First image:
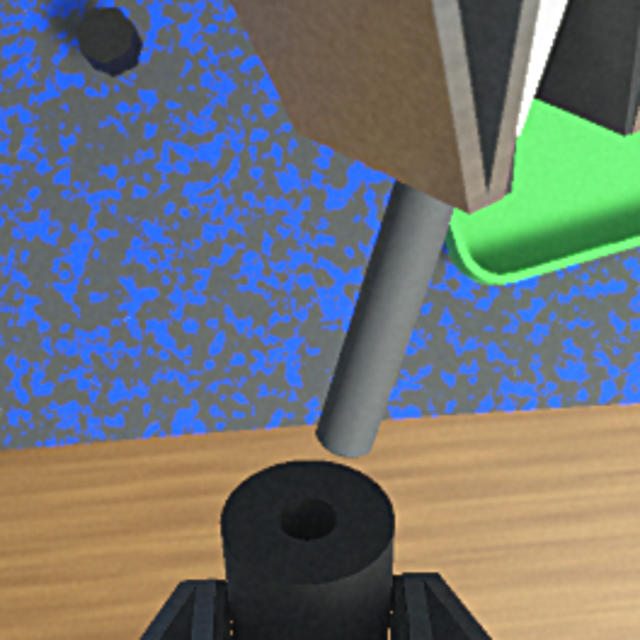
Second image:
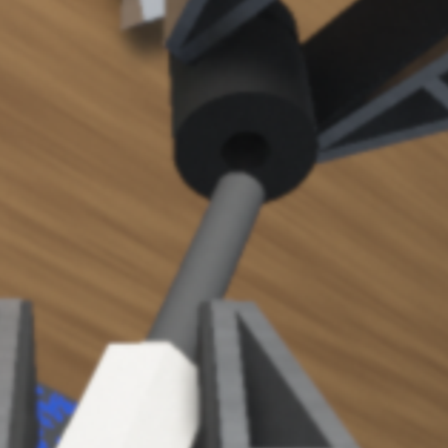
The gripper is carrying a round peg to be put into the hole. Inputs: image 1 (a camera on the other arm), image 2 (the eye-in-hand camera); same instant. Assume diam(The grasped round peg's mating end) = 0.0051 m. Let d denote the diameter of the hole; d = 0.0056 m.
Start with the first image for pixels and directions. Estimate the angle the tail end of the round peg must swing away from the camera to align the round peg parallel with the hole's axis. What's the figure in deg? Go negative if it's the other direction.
-9.8

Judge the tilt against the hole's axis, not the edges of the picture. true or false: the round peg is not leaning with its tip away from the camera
true

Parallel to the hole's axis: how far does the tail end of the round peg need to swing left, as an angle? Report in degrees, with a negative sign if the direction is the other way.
16.0

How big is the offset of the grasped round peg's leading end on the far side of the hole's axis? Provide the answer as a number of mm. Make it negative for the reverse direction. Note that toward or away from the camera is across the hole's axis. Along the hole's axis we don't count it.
-1.5

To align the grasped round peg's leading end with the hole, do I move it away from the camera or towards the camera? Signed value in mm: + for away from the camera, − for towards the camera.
1.5

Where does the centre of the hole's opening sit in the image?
(307, 518)

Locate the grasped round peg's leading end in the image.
(342, 444)

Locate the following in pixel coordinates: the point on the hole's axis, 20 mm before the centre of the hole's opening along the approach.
(301, 348)

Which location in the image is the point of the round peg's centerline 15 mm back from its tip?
(392, 292)

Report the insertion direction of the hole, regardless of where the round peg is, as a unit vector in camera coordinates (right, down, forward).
[0.03, 0.69, 0.72]

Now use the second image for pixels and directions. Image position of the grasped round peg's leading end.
(241, 190)

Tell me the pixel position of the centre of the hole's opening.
(246, 151)

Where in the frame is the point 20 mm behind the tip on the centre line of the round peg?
(188, 312)

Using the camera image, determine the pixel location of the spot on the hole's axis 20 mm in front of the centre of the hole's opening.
(259, 276)

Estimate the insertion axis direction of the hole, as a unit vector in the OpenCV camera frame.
[0.02, -0.68, 0.73]

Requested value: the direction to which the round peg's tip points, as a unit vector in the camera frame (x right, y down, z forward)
[0.34, -0.60, 0.73]

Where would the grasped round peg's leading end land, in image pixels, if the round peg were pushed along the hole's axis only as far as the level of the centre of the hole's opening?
(235, 127)

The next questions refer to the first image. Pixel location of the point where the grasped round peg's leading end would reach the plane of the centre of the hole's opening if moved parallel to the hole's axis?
(342, 529)

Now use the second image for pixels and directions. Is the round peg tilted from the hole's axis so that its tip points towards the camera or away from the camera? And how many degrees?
6.7° away

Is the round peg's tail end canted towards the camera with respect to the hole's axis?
Yes

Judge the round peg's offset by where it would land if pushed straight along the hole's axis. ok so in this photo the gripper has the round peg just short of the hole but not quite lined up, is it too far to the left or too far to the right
too far to the left

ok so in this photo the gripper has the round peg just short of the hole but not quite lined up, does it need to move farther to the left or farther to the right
farther to the right
